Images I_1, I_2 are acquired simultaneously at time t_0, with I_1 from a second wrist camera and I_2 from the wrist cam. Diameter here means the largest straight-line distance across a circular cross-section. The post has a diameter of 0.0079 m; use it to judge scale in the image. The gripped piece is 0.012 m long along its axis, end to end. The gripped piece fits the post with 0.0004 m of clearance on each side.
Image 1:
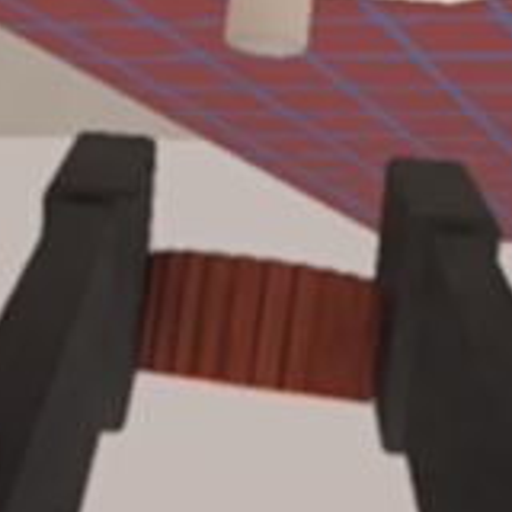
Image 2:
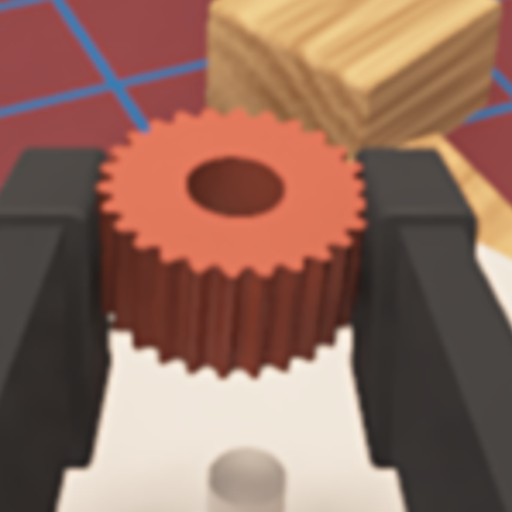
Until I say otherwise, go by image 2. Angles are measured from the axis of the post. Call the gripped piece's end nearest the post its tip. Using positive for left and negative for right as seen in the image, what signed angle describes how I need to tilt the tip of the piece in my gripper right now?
-1.8°
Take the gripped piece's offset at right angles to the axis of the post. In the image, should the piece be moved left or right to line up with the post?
Right
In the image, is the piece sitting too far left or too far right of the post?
Left
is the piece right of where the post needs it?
no
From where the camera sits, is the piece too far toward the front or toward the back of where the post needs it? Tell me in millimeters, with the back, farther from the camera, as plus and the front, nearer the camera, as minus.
+3.6 mm
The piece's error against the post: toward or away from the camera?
Away
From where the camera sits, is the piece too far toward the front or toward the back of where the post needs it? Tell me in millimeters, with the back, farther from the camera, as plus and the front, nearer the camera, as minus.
+3.6 mm
